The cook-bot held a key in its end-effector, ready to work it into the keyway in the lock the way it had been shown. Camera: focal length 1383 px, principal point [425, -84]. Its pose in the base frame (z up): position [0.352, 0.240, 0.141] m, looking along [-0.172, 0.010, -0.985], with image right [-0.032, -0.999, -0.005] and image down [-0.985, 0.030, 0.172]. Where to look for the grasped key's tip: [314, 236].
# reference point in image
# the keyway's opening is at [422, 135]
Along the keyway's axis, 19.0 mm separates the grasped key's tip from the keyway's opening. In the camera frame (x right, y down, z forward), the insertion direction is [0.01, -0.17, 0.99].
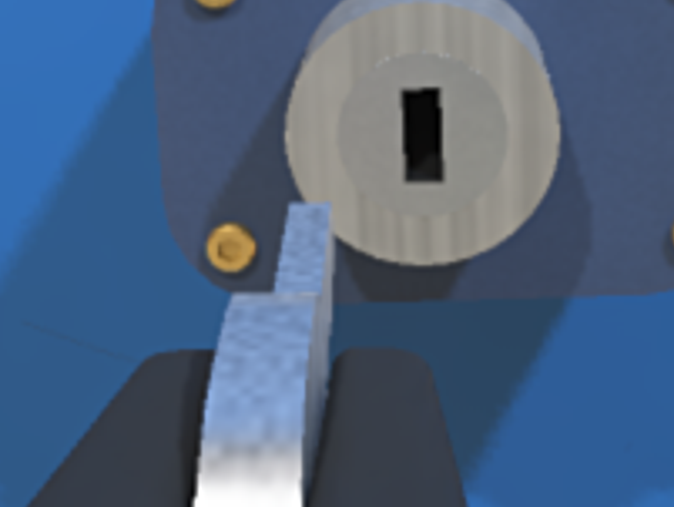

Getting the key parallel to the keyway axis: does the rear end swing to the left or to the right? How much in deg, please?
Left, 2 degrees
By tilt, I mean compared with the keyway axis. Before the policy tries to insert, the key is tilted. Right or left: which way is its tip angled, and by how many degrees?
Left, 2 degrees
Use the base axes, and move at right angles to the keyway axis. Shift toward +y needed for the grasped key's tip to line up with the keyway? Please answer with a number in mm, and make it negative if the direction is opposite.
-6.4
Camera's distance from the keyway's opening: 10.4 cm
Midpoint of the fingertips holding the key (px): [287, 389]
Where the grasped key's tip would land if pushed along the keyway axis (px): [335, 134]
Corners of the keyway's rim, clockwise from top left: [400, 88], [441, 87], [444, 182], [404, 183]
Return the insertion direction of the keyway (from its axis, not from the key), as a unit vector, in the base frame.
[0.00, 0.00, -1.00]
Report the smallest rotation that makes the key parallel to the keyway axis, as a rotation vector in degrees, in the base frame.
[-2, 0, 0]
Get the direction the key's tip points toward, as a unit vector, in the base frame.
[0.01, 0.03, -1.00]
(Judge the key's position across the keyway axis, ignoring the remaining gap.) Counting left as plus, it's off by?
6.4 mm
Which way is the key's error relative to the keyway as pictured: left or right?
Left
